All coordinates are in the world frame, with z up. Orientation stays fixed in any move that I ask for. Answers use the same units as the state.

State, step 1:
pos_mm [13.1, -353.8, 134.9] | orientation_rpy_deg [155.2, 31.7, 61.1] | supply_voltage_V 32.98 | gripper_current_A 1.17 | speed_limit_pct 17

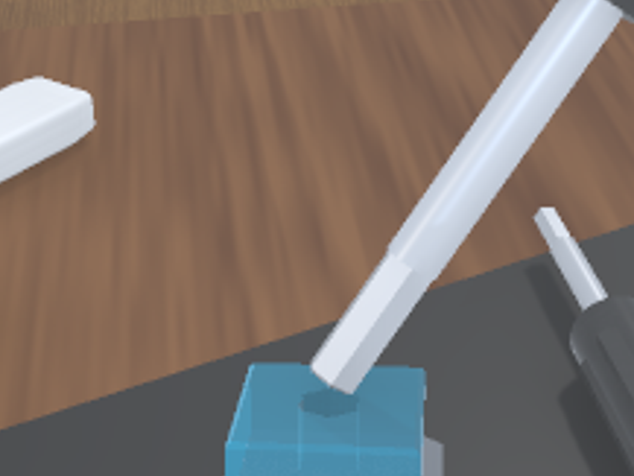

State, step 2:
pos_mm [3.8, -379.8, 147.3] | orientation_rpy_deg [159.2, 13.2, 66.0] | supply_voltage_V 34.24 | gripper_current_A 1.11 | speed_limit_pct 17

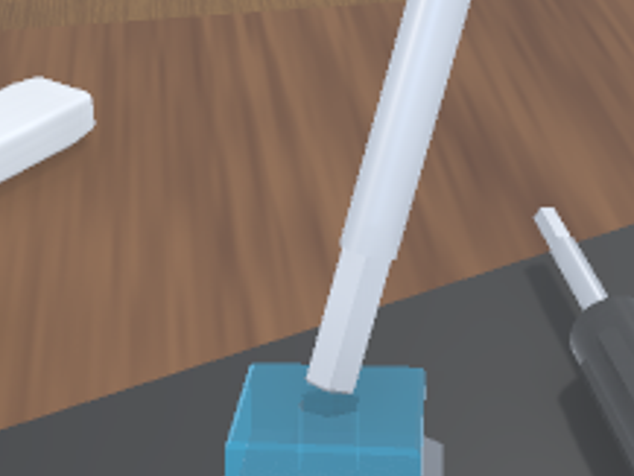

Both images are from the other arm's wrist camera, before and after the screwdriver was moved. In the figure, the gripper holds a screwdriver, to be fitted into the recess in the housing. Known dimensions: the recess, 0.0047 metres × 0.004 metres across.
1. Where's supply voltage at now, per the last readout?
34.24 V

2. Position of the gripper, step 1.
[13.1, -353.8, 134.9]
